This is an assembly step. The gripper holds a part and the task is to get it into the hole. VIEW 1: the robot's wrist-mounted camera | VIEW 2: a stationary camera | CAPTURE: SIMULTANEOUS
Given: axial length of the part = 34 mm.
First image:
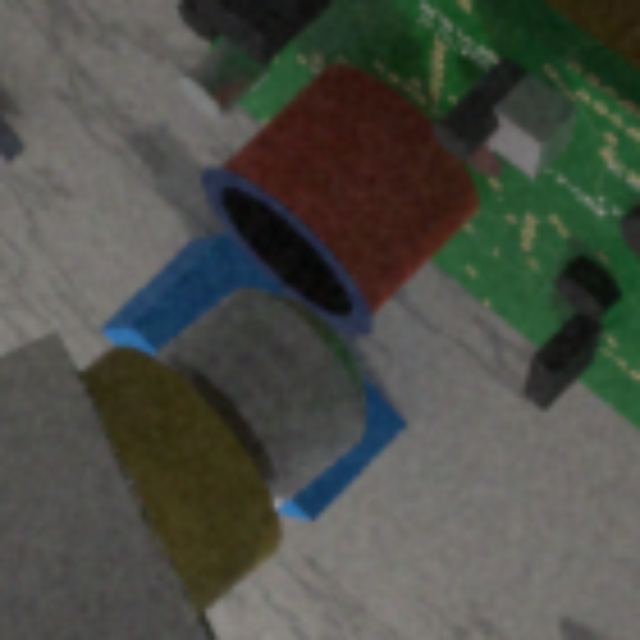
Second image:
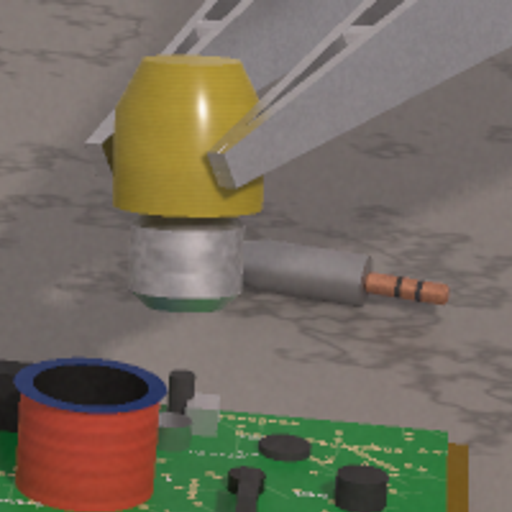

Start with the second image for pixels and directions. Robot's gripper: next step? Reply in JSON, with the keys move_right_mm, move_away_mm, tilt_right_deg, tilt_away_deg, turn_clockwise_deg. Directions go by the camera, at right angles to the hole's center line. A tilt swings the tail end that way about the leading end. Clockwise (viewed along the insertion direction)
{"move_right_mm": -12.3, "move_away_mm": -11.6, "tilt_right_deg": 3, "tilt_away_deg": -10, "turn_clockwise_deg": 0}
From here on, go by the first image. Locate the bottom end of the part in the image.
[315, 350]
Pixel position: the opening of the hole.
[285, 252]
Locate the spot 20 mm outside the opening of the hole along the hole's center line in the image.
[131, 403]
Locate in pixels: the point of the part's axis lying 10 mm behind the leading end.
[227, 421]
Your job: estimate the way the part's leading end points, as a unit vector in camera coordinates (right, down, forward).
[0.77, -0.56, 0.30]
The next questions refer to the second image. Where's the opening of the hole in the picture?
[90, 385]
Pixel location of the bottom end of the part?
[184, 306]
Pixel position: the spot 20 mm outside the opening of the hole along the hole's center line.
[99, 247]
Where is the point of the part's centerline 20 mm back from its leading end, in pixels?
[188, 163]
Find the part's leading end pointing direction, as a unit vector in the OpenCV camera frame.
[-0.03, 0.96, 0.26]
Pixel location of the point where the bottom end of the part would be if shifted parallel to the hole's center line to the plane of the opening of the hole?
[180, 362]
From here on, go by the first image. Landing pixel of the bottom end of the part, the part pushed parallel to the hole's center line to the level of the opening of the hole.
[384, 281]
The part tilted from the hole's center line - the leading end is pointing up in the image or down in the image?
Down
